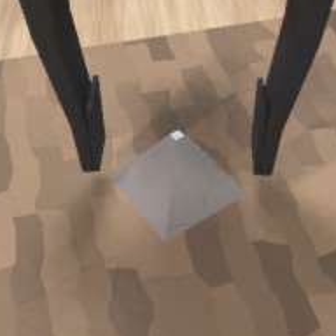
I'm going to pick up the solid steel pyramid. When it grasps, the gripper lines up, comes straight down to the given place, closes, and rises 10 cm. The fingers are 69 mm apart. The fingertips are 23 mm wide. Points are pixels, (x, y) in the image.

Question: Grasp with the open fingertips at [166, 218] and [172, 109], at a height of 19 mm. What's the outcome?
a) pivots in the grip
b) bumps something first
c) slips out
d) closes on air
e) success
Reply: c
